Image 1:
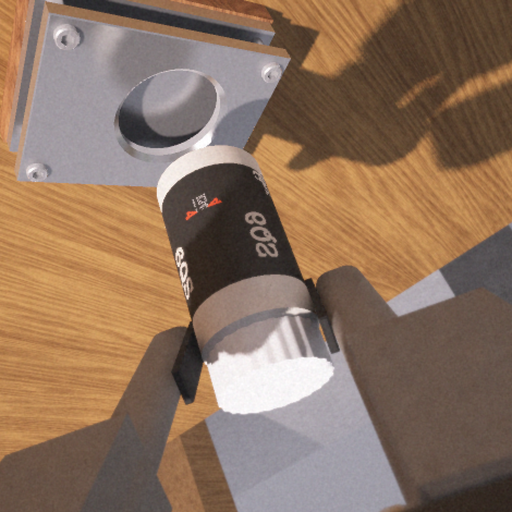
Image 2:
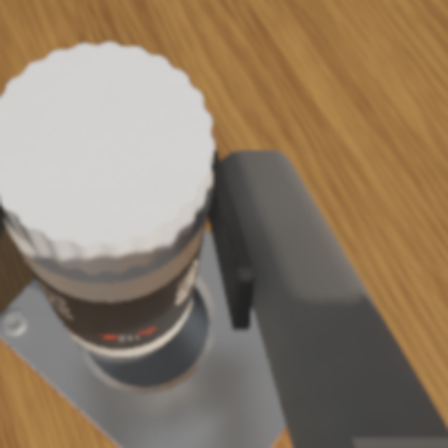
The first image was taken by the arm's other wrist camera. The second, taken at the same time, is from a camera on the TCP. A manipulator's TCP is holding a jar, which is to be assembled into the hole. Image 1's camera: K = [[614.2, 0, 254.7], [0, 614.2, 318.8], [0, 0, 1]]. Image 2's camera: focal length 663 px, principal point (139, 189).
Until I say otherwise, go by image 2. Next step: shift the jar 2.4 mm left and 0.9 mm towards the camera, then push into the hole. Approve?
Not yet. That move goes the wrong way. Tilt the jar's rear end 3.3 deg left and 3.2 deg away from the camera, pivoting on its leading end. Move the jar 2.4 mm right and 0.9 mm towards the camera. Then slide it straight in.
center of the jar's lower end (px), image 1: (207, 180)
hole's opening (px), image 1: (172, 119)
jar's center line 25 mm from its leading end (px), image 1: (228, 242)
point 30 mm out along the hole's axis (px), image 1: (200, 184)
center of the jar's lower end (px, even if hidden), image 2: (122, 286)
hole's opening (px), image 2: (144, 320)
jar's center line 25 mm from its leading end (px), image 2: (117, 252)
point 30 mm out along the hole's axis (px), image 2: (133, 286)
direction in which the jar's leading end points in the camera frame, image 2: [0.02, 0.42, 0.91]
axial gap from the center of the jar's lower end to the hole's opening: 30.0 mm
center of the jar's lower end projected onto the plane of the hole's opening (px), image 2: (135, 320)
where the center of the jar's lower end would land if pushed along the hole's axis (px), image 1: (179, 116)
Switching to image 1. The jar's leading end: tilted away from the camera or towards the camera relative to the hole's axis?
away
